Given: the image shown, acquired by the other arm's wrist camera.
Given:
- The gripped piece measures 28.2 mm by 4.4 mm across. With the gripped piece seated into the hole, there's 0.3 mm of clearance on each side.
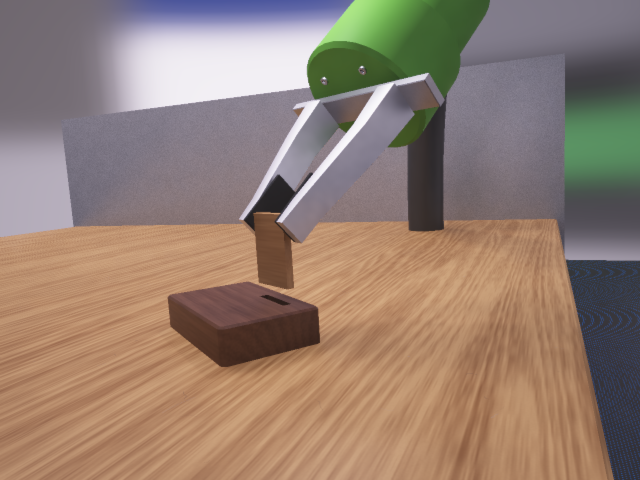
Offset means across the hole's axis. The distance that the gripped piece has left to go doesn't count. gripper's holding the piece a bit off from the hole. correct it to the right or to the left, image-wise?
to the left
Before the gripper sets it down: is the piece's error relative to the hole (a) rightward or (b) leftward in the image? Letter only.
a
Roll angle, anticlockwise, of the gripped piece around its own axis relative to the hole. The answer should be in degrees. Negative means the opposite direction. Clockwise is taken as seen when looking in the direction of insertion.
7.5
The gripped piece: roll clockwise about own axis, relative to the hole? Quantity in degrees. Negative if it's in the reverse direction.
-7.5
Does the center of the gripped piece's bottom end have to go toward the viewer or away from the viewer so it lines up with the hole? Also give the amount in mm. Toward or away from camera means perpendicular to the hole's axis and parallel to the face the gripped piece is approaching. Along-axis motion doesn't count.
Hard to tell from this view: somewhere between 6 mm toward and 4 mm away. I'd look again from closer, or from another side.
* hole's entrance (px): x=274, y=299
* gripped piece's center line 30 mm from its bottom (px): x=272, y=231
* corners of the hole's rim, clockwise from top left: x=259, y=296, x=267, y=294, x=291, y=303, x=283, y=305
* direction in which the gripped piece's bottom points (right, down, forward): [0.06, 0.99, 0.13]
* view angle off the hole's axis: 76.4 degrees
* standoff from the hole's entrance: 8 mm
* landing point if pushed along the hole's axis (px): x=276, y=299
